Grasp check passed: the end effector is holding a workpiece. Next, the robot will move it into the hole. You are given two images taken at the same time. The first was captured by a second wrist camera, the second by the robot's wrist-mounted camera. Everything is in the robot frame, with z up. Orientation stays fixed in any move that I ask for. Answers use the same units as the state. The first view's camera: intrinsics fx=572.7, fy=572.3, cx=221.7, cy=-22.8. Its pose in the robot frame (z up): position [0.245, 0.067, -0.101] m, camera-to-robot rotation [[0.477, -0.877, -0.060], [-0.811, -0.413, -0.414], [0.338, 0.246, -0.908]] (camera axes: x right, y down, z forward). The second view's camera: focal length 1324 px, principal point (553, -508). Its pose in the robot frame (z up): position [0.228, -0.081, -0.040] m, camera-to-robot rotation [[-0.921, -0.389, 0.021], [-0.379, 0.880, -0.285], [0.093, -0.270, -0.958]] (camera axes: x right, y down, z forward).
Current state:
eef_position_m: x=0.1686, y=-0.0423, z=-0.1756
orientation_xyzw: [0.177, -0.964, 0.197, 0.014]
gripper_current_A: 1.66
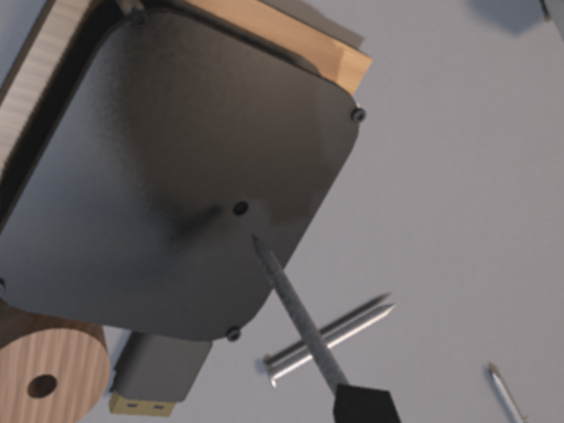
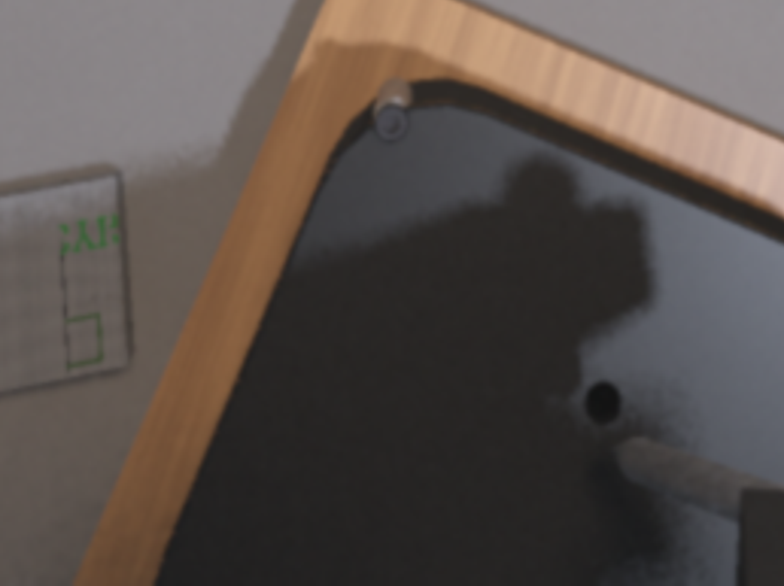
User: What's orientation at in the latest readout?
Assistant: [0.177, -0.964, 0.197, 0.014]
